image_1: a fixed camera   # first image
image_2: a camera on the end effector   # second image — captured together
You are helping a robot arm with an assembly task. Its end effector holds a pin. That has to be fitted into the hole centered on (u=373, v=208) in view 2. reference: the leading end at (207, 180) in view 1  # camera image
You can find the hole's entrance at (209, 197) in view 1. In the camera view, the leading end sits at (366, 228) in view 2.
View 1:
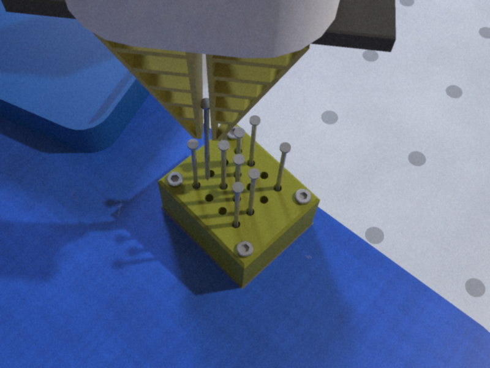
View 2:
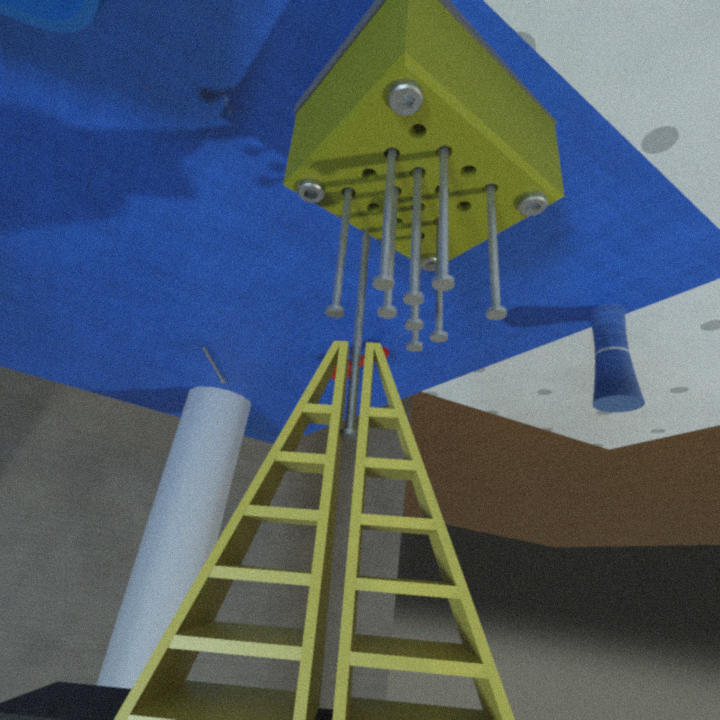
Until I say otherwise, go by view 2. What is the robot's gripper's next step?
Swing the pin's rear end 2.5° away from the viewer, pivoting on its leading end. Shift the pin 1.2 mm to the right and 3.3 mm away from the viewer. Then guide it straight in.
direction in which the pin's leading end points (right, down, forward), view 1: [-0.05, 0.48, 0.87]
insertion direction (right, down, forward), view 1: [-0.04, 0.45, 0.89]
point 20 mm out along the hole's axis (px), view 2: (368, 271)
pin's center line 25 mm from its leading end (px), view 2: (359, 313)
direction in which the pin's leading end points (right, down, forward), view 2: [0.07, -0.89, 0.45]
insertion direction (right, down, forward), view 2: [0.08, -0.91, 0.41]
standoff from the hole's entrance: 9.5 mm
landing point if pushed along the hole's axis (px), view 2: (369, 198)
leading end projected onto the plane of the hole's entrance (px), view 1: (207, 190)
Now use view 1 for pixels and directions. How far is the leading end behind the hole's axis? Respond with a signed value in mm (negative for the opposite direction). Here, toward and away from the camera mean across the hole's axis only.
3.5
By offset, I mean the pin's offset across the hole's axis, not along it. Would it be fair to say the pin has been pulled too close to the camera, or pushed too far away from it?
pushed
